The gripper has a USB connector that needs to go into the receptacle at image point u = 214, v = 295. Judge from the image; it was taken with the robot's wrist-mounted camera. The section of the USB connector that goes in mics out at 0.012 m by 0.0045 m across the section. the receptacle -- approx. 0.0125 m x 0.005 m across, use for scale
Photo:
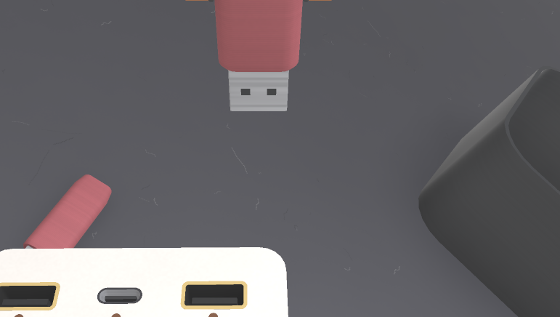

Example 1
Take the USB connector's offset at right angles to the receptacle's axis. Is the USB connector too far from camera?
Yes
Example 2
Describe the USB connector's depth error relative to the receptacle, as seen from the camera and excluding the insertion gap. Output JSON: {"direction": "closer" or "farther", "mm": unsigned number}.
{"direction": "farther", "mm": 30.9}
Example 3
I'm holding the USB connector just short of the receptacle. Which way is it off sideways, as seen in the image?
Right.
